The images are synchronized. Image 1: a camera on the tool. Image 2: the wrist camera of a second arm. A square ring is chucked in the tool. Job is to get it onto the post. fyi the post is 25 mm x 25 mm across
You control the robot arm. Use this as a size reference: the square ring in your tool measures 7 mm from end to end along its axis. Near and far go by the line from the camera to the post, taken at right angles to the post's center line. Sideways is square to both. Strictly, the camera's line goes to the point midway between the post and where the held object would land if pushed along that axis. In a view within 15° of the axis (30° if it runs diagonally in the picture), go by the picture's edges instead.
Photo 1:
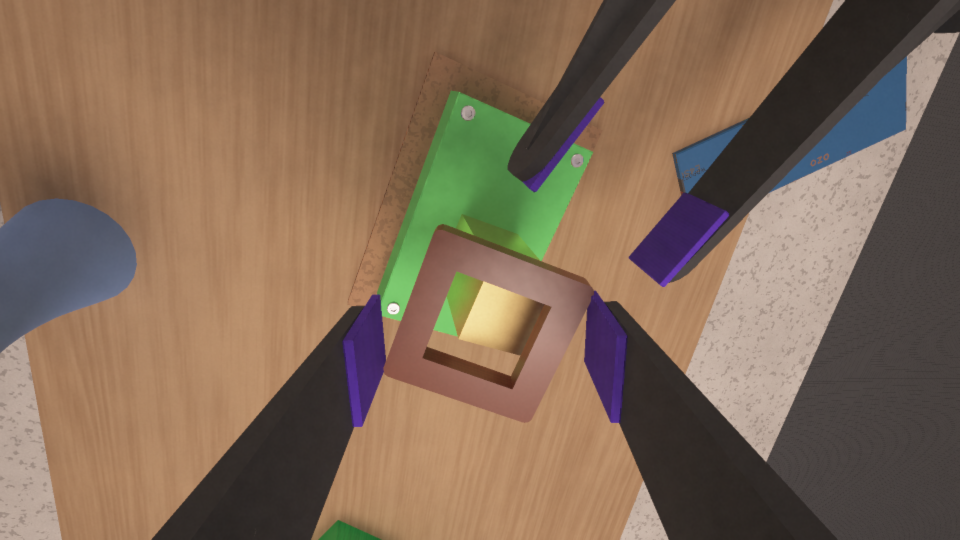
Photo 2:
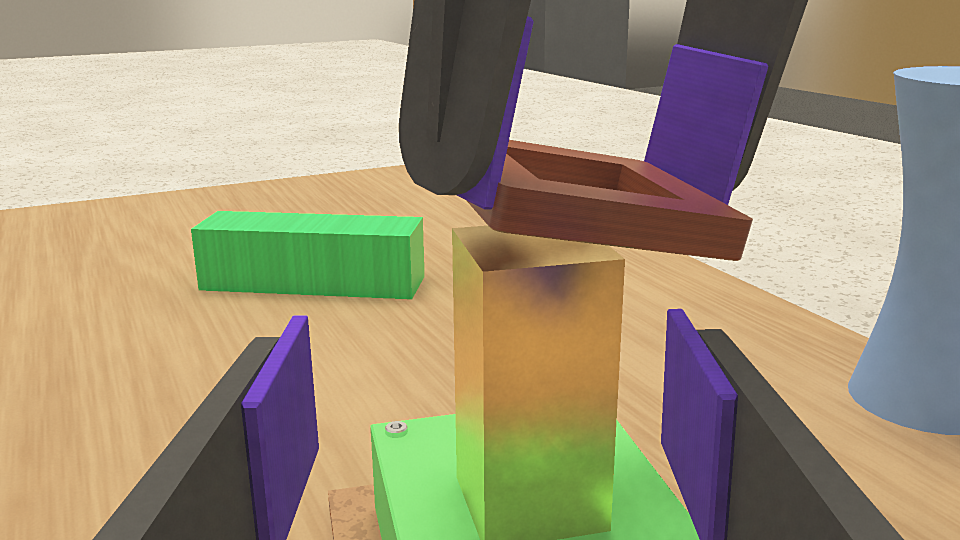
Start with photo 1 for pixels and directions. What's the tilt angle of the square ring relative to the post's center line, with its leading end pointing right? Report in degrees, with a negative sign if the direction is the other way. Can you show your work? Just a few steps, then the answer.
Leading end at [485, 321]
10 mm back along its center line: [485, 337]
If it were straight, that would be at [492, 339]
The difference has a component of 5.2 px left
At about 3.77 px/mm, that's 5.2 / 3.77 = 1.4 mm
Its rear end leans asin(1.4 / 10) = 8° that way, so its leading end points right
So: 8
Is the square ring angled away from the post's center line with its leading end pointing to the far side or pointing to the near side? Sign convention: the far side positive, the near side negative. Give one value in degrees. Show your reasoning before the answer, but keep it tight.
Leading end at [485, 321]
10 mm back along its center line: [485, 337]
If it were straight, that would be at [492, 339]
The difference has a component of 4.8 px to the near side
At about 3.19 px/mm, that's 4.8 / 3.19 = 1.5 mm
Its rear end leans asin(1.5 / 10) = 9° that way, so its leading end points to the far side
So: 9
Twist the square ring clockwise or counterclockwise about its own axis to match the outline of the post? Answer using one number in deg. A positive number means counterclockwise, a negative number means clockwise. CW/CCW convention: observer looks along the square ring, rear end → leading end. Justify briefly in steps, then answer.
Across its leading end, its midline runs from [410, 294] to [557, 347]
Matched to the post, that would run from [411, 293] to [556, 349]
So it's rolled about 1° counterclockwise
So: -1
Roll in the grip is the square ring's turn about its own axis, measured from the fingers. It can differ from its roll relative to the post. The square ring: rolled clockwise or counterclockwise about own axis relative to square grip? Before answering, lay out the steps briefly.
Across its leading end, its midline runs from [410, 294] to [557, 347]
Square in the fingers, that would run from [406, 323] to [564, 320]
So it's rolled about 23° clockwise
So: Clockwise
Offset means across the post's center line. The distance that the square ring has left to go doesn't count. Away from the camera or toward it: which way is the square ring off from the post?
toward
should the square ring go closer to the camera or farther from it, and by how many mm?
farther from the camera, 4.5 mm
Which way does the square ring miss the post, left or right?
left
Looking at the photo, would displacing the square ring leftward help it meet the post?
No
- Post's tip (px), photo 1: [512, 314]
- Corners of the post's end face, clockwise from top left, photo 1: [490, 265], [565, 290], [531, 358], [458, 339]
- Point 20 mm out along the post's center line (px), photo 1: [531, 350]
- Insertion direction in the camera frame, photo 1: [-0.18, -0.38, 0.91]
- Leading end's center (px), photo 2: [576, 209]
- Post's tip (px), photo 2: [533, 242]
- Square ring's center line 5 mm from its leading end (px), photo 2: [582, 183]
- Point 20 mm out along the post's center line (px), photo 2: [535, 132]
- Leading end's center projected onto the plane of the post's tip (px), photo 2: [575, 234]
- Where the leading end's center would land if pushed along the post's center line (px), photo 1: [482, 314]
